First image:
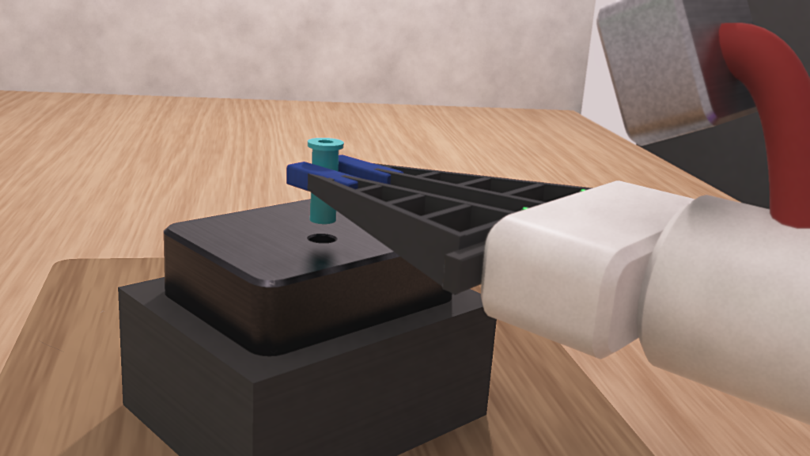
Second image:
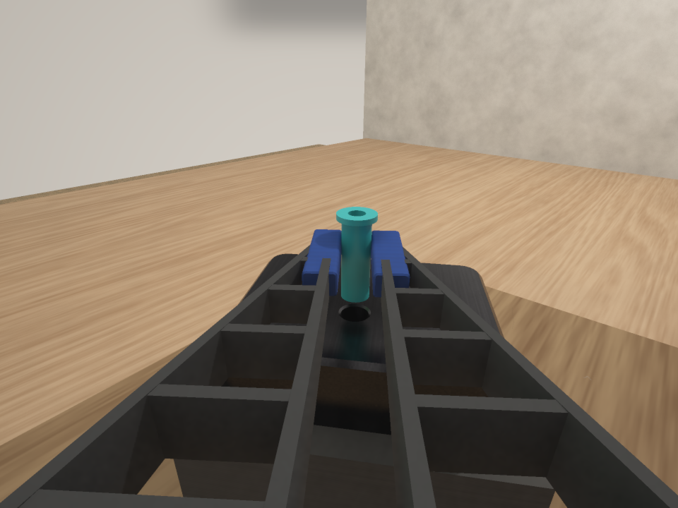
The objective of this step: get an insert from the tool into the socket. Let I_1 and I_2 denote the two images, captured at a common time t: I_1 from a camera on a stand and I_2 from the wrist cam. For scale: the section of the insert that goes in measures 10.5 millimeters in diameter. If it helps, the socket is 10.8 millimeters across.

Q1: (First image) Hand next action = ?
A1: It's lined up and straight, so push it straight in.
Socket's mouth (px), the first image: [322, 238]
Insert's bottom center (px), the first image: [322, 220]
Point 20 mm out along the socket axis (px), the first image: [324, 190]
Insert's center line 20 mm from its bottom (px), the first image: [324, 171]
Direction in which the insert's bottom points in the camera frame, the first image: [-0.06, 0.95, 0.31]
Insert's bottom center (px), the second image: [355, 295]
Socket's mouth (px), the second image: [354, 312]
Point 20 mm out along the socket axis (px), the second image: [355, 265]
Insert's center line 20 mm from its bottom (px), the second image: [356, 245]
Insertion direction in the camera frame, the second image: [0.00, 0.91, 0.42]
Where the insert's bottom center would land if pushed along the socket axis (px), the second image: [354, 312]
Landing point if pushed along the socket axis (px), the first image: [322, 238]
